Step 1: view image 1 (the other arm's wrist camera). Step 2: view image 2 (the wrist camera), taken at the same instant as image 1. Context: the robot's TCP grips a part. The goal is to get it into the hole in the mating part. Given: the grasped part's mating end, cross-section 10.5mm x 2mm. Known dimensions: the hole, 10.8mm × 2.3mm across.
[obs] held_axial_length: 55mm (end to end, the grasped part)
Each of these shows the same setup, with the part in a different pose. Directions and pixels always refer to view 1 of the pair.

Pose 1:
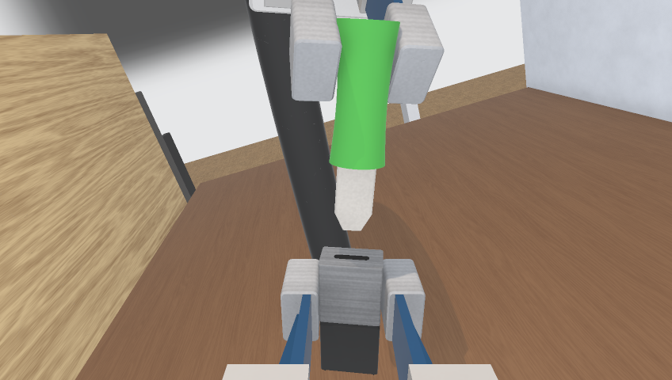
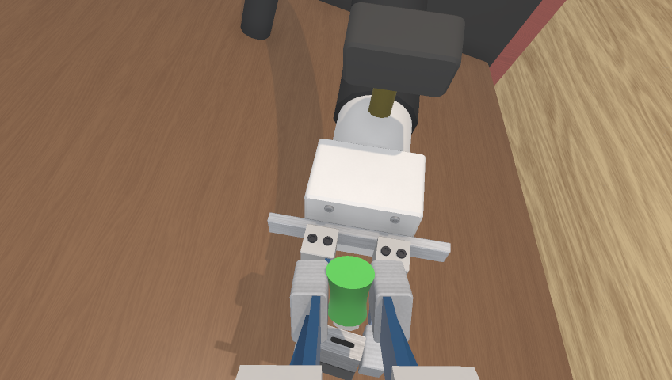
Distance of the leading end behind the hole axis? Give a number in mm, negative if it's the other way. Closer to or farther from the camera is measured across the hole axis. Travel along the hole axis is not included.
-2.5

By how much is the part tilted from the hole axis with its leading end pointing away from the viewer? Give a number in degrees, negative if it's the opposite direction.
-1

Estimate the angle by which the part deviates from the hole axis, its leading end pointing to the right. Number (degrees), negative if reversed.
-3

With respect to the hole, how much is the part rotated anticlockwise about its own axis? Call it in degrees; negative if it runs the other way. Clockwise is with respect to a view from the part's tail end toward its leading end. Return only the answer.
7

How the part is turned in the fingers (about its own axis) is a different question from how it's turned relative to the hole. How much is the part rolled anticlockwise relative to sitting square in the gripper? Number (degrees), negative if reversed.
-9

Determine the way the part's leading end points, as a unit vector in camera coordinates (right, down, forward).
[-0.05, 0.93, 0.38]

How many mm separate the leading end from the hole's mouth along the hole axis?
10.8 mm

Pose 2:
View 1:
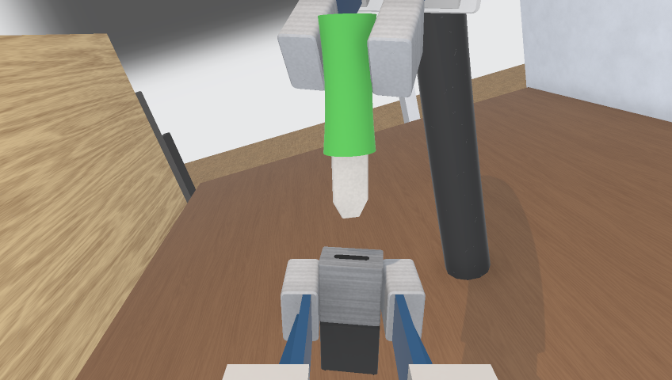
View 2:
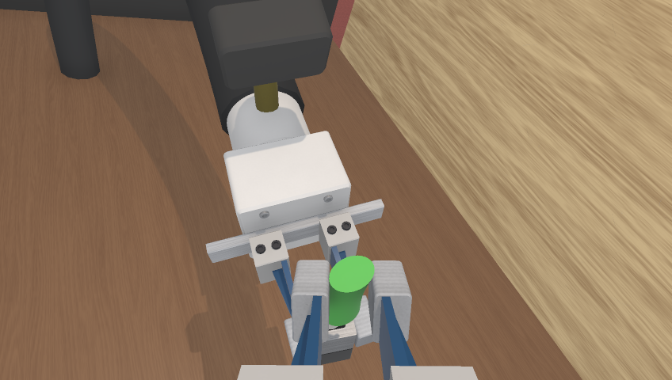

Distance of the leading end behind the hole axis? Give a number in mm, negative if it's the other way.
3.2

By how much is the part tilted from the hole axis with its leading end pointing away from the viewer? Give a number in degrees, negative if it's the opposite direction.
-3

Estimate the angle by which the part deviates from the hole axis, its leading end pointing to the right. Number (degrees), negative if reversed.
2

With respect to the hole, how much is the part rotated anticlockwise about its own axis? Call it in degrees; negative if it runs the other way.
19

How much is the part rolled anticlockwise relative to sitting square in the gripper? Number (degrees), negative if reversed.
31

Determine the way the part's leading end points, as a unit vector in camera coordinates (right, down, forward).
[0.03, 0.94, 0.34]

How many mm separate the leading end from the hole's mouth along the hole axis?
12.0 mm

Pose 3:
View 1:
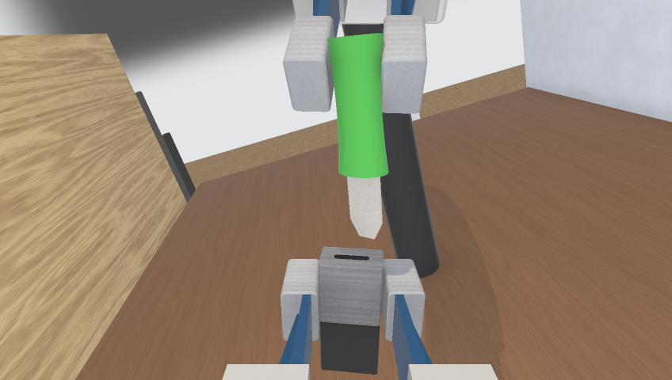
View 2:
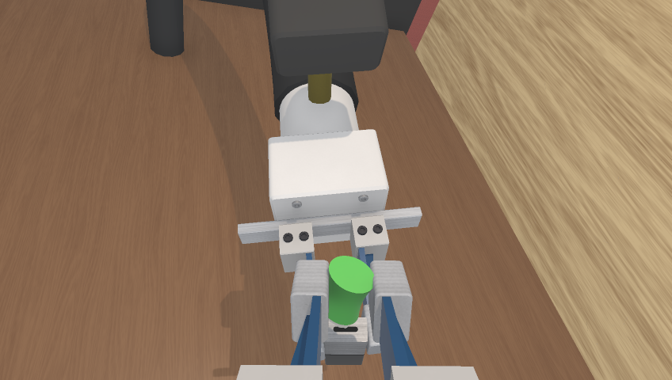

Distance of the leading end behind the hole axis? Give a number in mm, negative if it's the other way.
-0.3

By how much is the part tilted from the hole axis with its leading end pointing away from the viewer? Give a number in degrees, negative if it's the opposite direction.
-3

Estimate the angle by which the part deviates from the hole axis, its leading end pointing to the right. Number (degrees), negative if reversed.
5

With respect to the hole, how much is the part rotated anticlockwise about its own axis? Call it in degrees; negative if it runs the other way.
-28

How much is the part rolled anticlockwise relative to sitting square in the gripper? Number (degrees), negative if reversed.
-29

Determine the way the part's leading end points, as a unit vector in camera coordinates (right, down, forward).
[0.09, 0.94, 0.33]

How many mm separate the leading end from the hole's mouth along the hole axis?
7.4 mm
